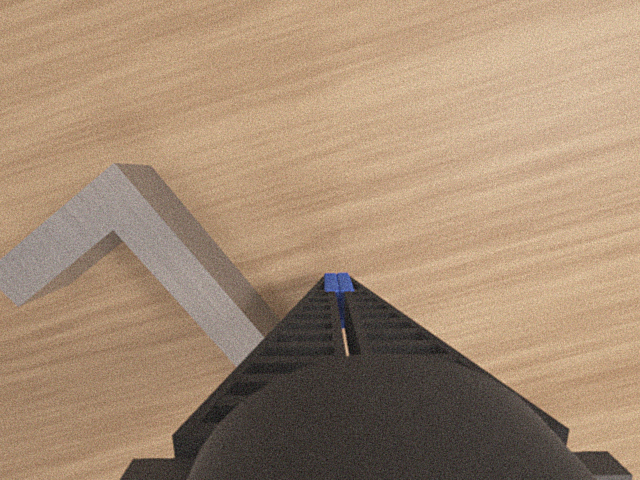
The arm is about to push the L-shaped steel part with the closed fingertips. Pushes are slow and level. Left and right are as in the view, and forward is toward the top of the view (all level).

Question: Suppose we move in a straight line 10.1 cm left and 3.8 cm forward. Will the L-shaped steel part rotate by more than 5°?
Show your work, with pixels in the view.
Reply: The push goes from (336, 289) to (147, 222).
In the view, it goes mostly left.
The center of mass is at (184, 285).
The push's line passes above the center of mass.
Pushing left, above the center of mass, turns it counterclockwise.
Answer: Yes
